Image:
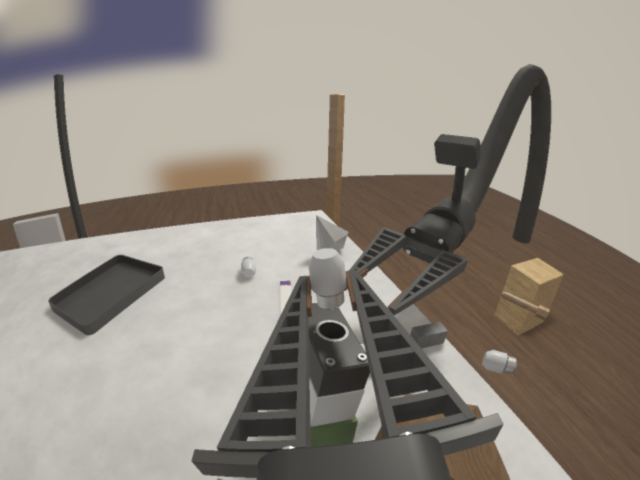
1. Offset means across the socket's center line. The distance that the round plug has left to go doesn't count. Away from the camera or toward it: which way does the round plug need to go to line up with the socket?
toward

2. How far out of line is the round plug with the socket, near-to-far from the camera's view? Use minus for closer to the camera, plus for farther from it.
+6.7 mm

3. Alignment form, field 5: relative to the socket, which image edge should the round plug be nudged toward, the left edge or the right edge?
Right edge

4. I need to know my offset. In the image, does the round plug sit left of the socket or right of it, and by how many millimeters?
Left of it, 4.0 mm

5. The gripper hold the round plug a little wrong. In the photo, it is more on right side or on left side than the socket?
Left side

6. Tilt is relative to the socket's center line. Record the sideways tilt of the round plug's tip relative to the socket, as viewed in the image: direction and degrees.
Right, 15°
